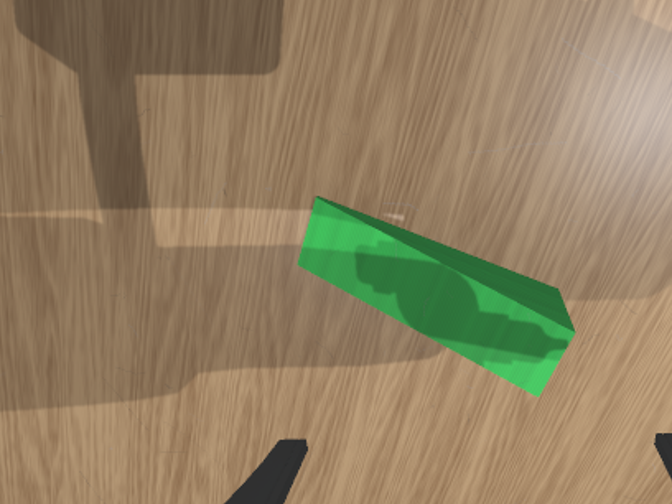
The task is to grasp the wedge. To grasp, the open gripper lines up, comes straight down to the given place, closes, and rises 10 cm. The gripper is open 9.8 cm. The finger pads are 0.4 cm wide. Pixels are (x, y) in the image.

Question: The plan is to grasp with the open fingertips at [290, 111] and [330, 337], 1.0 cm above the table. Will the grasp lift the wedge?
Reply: No.
